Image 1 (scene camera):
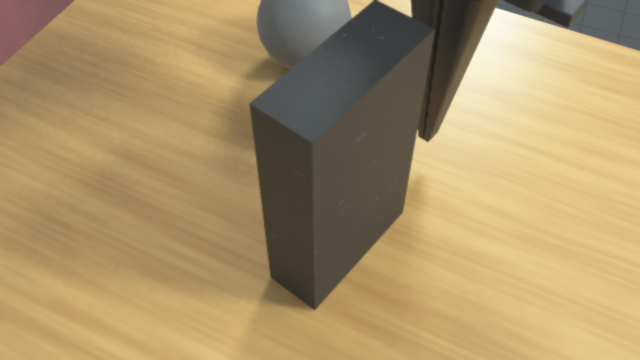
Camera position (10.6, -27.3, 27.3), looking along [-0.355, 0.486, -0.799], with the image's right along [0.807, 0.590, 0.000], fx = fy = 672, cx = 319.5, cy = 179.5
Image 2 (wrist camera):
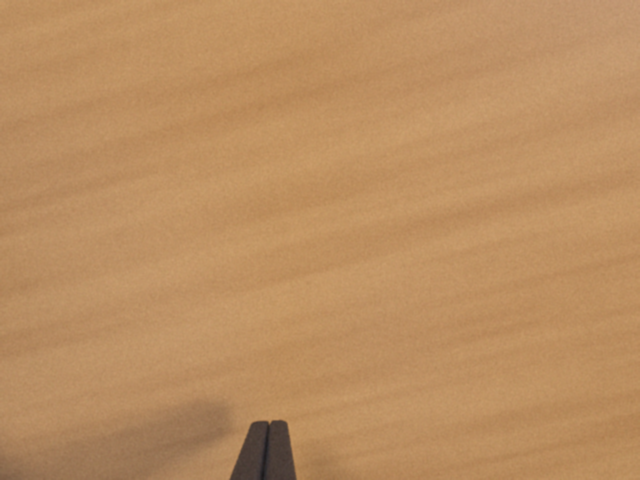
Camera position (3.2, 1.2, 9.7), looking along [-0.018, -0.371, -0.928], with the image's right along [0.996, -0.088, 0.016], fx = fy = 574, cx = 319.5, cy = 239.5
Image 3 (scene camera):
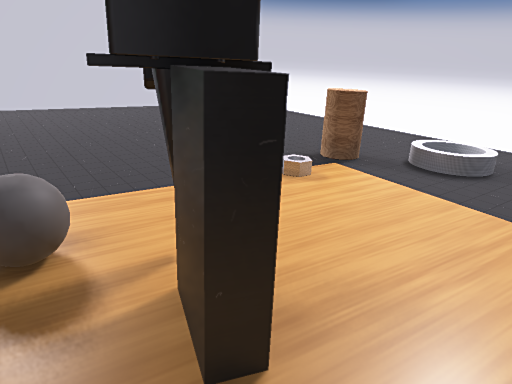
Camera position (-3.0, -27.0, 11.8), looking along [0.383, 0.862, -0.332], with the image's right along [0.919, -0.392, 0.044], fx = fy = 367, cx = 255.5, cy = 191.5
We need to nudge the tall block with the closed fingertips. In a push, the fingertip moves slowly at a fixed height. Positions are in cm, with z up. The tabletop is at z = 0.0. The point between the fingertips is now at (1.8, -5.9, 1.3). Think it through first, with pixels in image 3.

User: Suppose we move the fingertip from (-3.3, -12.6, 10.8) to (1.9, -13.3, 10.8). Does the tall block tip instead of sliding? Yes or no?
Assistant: Center of mass: (217, 211)
Path: (82, 87) to (232, 90)
The push is 10.8 cm up, and the edge of the base is 1.3 cm past the center of mass.
Tipping takes table friction over about 0.1, and most tables have more.
Answer: Yes
